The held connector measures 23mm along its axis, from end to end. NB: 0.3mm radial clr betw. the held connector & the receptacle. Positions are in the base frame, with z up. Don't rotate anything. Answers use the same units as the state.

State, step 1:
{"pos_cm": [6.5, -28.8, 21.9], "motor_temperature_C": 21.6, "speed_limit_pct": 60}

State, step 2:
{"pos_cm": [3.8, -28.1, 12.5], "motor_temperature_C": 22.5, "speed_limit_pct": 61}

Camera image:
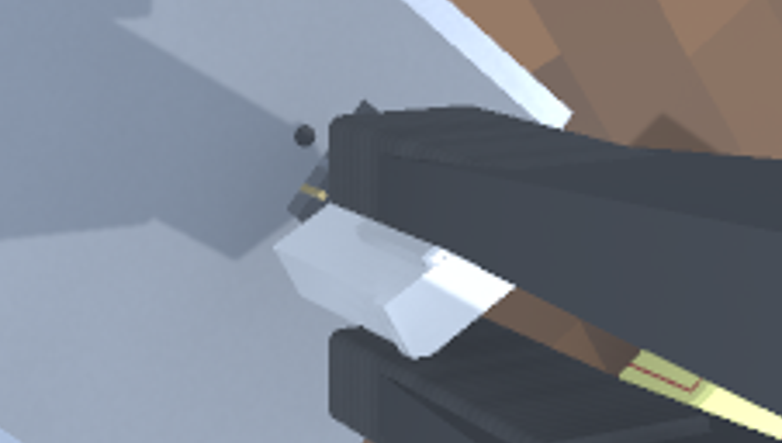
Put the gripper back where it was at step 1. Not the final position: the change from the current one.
[2.7, -0.7, 9.4]
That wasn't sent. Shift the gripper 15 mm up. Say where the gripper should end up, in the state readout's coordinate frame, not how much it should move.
[3.8, -28.1, 14.0]
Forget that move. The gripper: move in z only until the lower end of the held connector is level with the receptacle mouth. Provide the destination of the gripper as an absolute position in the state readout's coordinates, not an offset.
[3.8, -28.1, 12.2]
